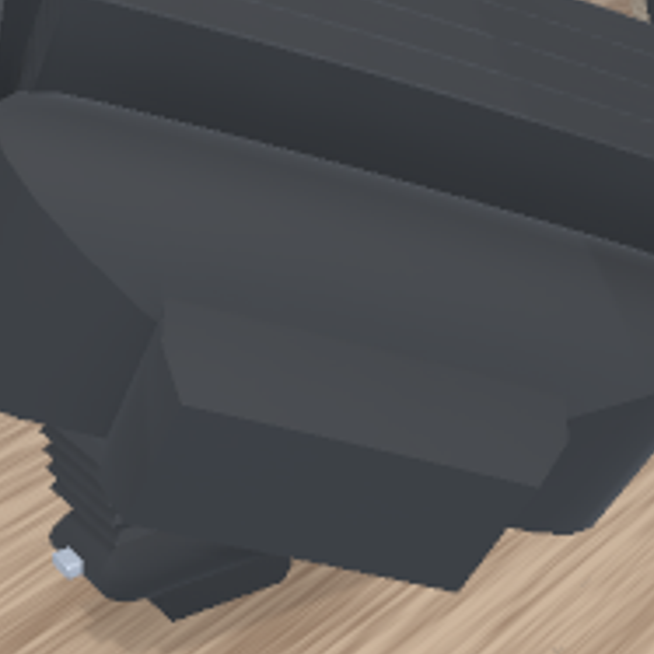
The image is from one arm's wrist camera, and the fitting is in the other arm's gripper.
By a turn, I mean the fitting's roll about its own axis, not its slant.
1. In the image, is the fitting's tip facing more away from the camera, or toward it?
Toward
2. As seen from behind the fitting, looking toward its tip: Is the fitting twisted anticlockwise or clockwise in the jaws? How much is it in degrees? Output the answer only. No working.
21 deg anticlockwise
